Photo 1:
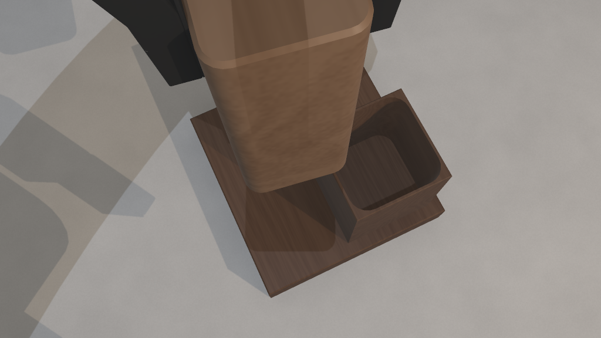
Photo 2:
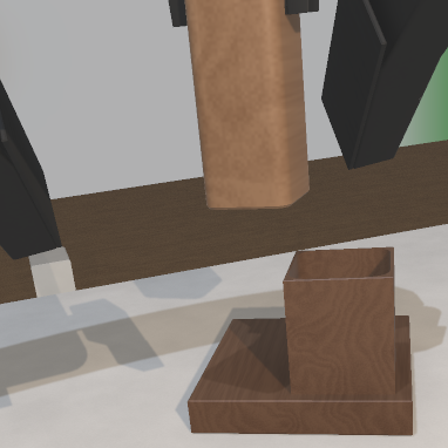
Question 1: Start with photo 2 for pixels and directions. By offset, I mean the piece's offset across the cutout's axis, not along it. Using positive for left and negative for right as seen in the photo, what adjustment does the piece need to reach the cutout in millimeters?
-34.3 mm
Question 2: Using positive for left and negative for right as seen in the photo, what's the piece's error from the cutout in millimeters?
+34.3 mm
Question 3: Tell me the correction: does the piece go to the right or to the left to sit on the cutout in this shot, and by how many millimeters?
To the right, 34.3 millimeters
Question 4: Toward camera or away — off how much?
19.4 mm away from the camera.
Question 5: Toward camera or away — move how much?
19.4 mm toward the camera.
